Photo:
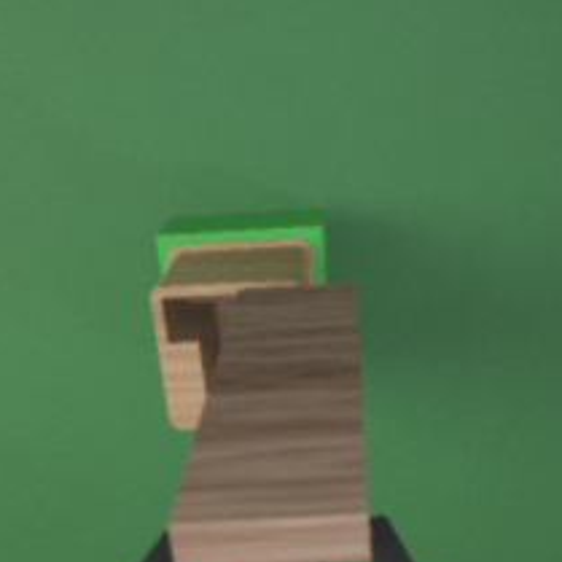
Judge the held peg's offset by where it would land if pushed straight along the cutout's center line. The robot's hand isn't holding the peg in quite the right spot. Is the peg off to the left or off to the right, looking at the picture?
It's off to the right.
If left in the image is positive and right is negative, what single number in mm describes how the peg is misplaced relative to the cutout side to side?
-17.2 mm
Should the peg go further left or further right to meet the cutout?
left
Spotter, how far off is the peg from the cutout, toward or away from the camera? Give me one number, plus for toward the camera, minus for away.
+10.1 mm
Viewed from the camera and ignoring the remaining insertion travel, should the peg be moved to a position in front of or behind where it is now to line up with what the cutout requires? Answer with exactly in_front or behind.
behind
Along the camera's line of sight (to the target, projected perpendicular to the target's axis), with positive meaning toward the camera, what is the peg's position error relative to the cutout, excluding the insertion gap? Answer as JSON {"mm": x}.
{"mm": 10.1}
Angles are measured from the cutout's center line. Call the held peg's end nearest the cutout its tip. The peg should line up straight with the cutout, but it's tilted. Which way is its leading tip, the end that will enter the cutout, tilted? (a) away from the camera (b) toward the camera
b
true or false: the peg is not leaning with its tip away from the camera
true
